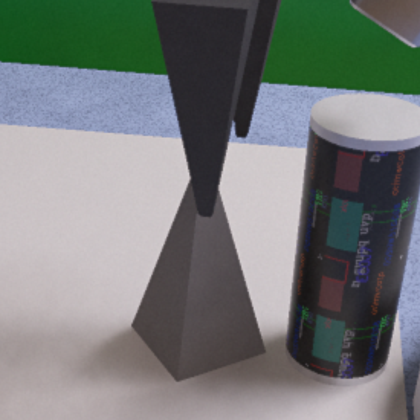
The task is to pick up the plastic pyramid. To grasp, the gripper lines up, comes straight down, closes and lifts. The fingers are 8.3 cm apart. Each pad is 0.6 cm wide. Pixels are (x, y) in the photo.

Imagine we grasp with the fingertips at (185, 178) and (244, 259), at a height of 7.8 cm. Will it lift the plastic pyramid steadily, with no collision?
Yes
